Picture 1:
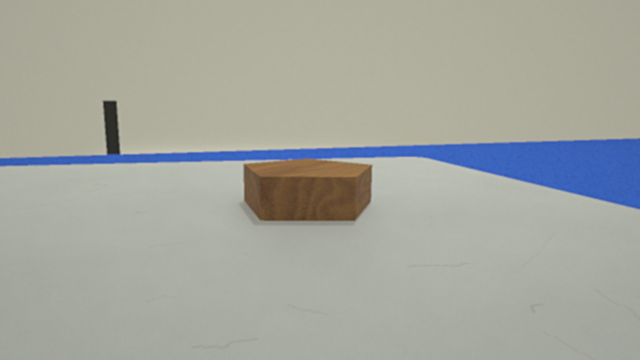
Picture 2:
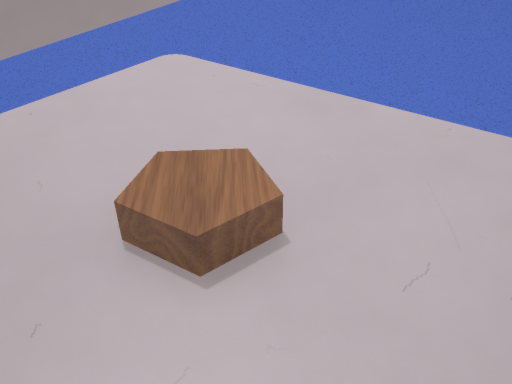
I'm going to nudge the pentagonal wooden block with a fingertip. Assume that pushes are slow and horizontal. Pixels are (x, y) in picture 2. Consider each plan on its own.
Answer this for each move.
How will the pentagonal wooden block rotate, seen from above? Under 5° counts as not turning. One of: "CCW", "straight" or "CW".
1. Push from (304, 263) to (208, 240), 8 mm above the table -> CW
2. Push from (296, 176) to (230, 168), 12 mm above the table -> CCW
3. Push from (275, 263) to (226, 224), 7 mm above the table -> straight
